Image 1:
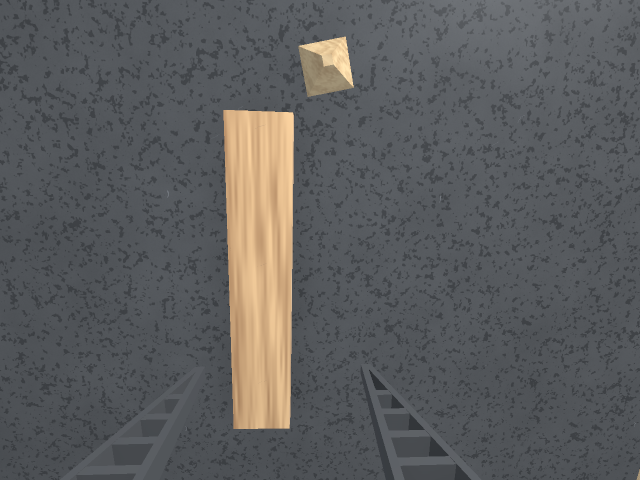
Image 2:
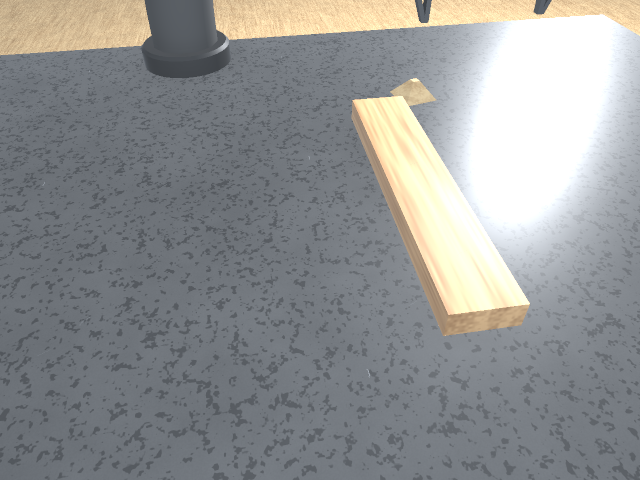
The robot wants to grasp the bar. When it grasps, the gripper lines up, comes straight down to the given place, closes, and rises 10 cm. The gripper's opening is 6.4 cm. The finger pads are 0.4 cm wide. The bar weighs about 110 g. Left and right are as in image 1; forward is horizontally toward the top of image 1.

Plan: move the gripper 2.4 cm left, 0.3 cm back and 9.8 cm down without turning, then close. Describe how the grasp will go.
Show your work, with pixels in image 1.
Open fingertips: (212, 290) and (304, 289)
Their height above the table: 2.2 cm
Way in: clear.
Between the pads: nothing. They close 0.5 cm short of it.
Answer: The fingers miss it, and close on air.

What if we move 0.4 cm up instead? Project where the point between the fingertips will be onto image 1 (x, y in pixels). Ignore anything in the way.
(282, 376)

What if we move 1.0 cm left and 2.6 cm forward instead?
(256, 312)
